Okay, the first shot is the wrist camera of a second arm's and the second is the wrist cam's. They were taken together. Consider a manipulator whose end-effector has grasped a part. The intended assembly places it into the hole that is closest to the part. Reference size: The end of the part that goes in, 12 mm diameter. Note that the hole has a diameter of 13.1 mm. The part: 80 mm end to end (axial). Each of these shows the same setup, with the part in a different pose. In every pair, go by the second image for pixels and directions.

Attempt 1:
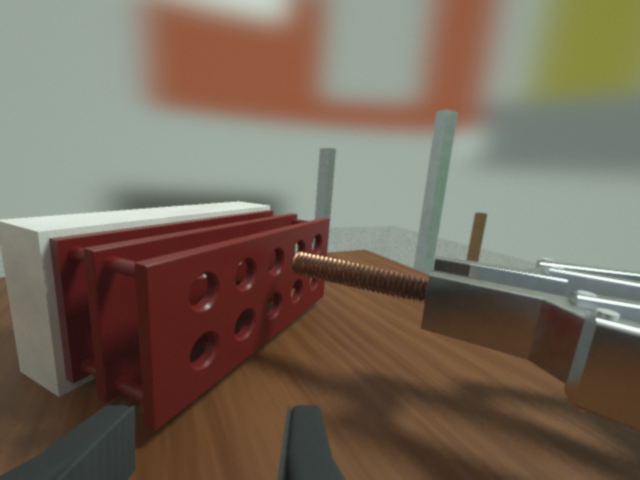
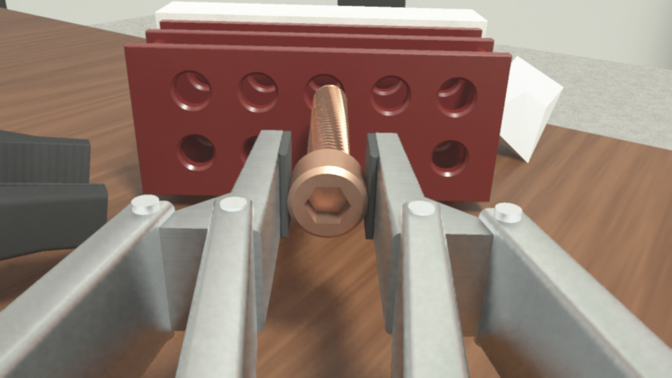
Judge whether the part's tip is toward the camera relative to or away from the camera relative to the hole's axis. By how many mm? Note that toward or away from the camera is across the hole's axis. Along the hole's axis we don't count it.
Toward, 0.9 mm
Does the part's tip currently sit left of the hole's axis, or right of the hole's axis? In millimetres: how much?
Right, 2.1 mm
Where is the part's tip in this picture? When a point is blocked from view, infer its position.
(329, 100)
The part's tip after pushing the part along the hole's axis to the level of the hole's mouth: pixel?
(330, 91)

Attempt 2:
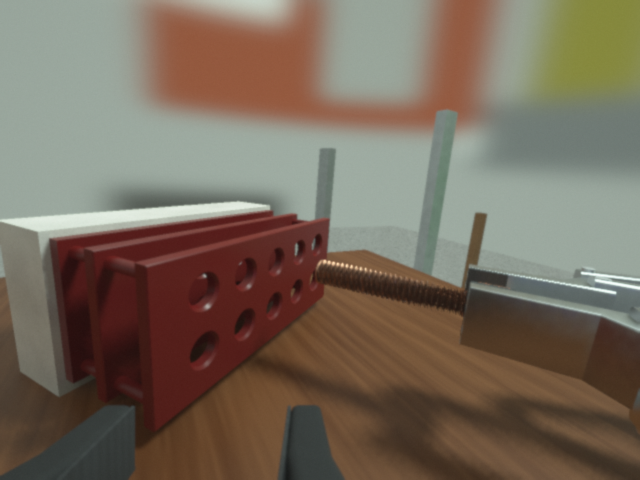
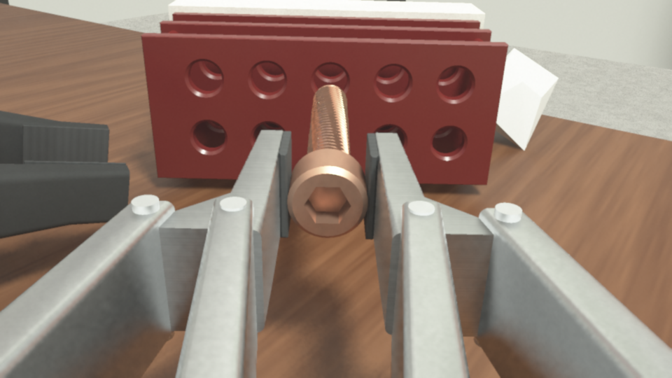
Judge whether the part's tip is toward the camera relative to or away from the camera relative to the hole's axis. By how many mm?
0.0 mm
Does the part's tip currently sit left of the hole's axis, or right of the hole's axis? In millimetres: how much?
0.0 mm
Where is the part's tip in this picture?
(329, 100)
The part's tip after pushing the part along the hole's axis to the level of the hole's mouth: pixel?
(330, 81)

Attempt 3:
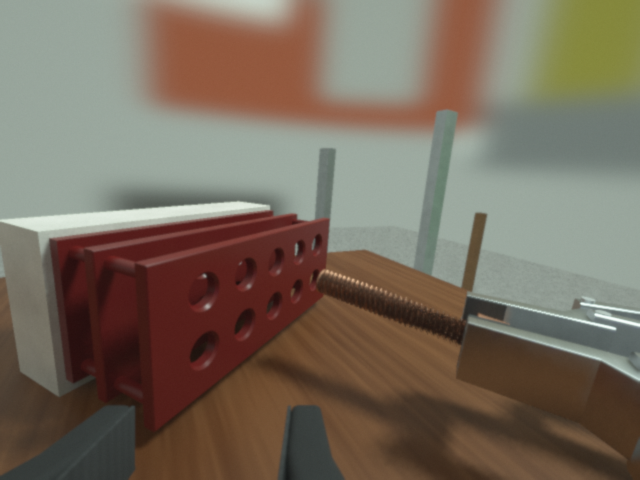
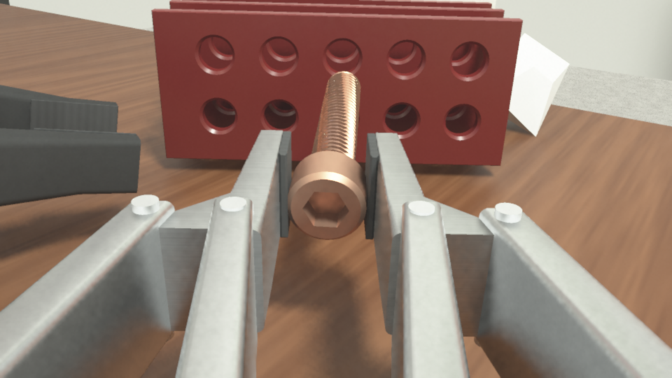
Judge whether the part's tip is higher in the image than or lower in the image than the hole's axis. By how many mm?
Lower, 4.5 mm
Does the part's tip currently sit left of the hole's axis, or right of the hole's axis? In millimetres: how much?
Right, 0.1 mm
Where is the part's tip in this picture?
(343, 87)
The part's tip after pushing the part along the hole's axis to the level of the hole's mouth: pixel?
(342, 69)

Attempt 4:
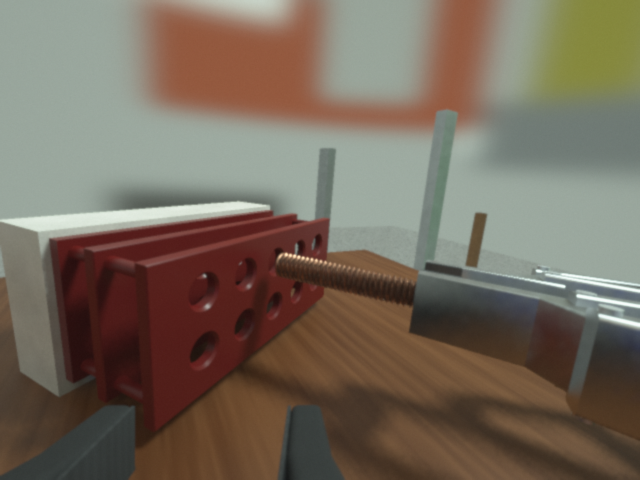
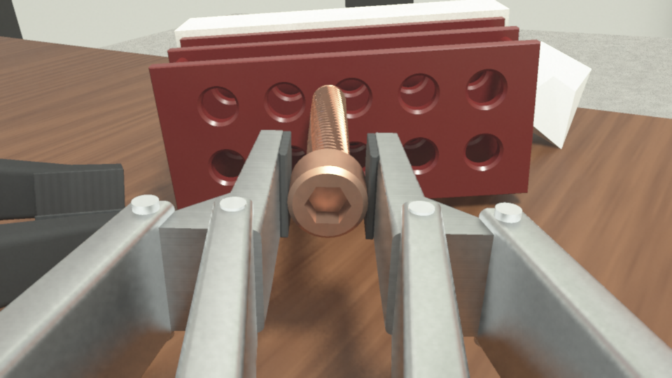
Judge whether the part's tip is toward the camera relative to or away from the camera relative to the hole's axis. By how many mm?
Toward, 1.8 mm
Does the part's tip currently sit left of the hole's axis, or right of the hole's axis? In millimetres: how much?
Left, 8.2 mm
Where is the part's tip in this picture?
(328, 100)
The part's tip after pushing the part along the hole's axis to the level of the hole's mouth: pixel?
(328, 94)

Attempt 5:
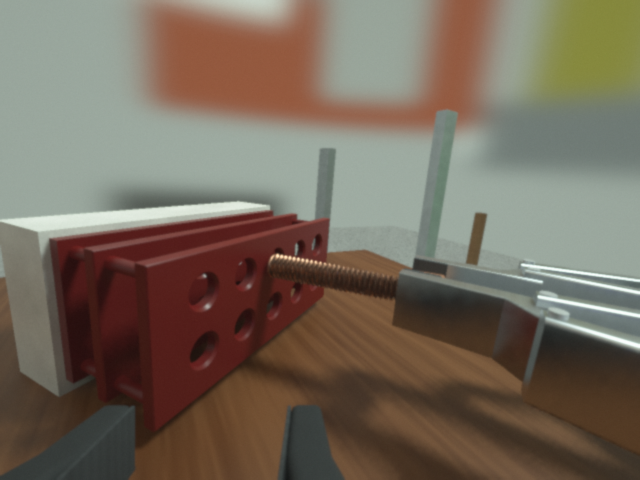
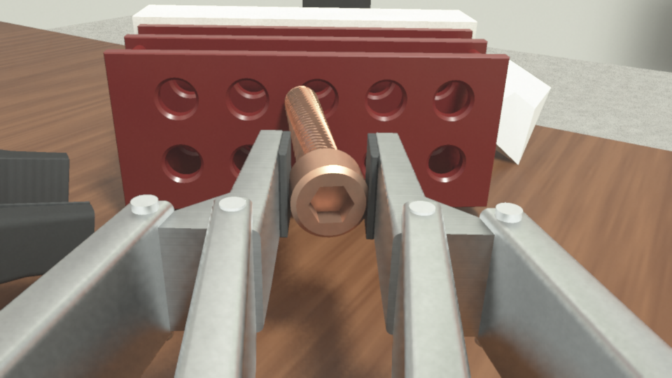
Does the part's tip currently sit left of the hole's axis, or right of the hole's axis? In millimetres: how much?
Left, 5.7 mm
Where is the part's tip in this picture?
(301, 101)
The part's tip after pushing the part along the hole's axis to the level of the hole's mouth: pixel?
(301, 100)
